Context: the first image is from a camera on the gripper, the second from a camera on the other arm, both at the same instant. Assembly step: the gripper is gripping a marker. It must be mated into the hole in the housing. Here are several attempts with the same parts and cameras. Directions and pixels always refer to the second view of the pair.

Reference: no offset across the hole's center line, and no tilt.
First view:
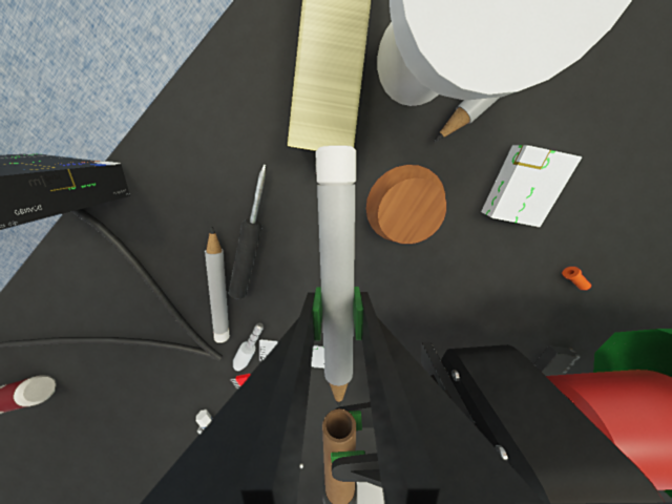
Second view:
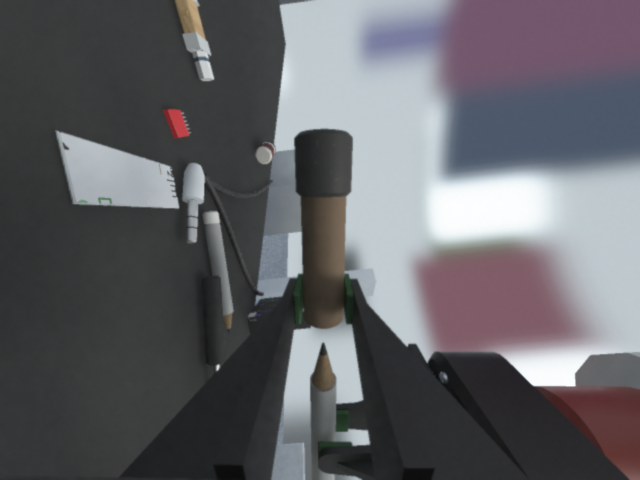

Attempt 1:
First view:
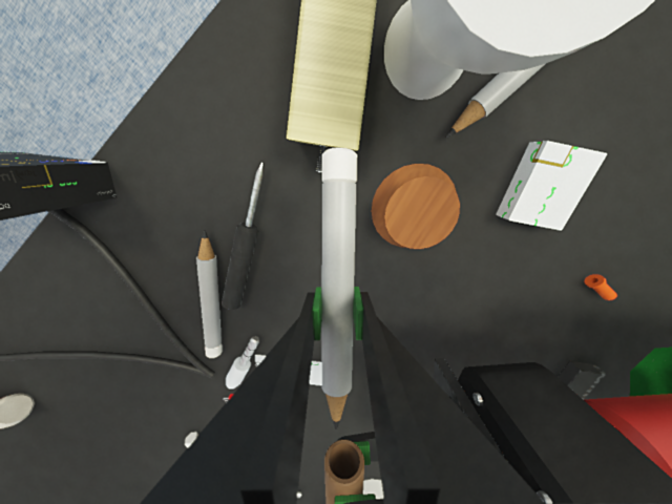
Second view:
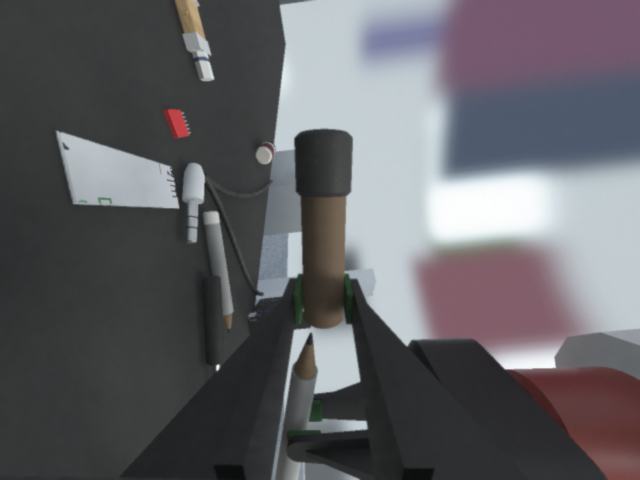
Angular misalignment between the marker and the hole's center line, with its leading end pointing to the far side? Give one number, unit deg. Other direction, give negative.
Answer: 1.1
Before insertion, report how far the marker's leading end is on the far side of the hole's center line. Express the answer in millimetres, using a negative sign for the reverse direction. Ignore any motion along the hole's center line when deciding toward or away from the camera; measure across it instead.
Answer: 3.1
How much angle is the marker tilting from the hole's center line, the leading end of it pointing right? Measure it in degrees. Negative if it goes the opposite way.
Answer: 9.2
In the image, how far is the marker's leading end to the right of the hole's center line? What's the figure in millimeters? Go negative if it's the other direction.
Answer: -4.9
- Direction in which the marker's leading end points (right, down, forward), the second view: [0.16, -0.96, -0.24]
